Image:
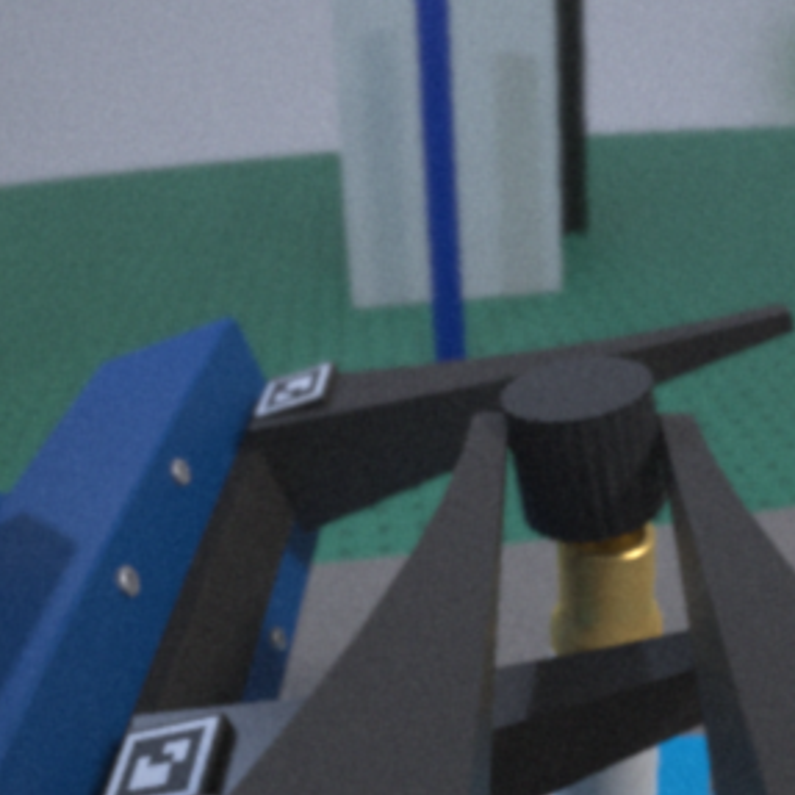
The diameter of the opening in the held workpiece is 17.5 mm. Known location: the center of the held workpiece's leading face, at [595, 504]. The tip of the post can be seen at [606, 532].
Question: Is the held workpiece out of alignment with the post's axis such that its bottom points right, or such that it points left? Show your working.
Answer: Bottom at [595, 504]
20 mm back along its center line: [576, 390]
If it were straight, that would be at [594, 389]
The difference has a component of 17.6 px left
At about 6.62 px/mm, that's 17.6 / 6.62 = 2.7 mm
Its tail end leans asin(2.7 / 20) = 8° that way, so its bottom points right
Final answer: right
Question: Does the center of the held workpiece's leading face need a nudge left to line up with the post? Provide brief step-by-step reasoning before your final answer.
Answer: Bottom at [595, 504], post at [606, 532]
Gap along the axis ≈ 4.5 mm
Pushed straight on, it lands at [595, 528]
Its miss has a component of 11.1 px left
Scale that way ≈ 6.25 px/mm
Offset = 11.1 / 6.25 = 1.8 mm
Final answer: no
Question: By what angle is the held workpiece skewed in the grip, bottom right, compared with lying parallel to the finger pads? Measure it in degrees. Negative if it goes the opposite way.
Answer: 9
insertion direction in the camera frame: [0.02, 0.93, 0.36]
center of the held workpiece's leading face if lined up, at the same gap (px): [606, 507]
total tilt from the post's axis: 8 deg
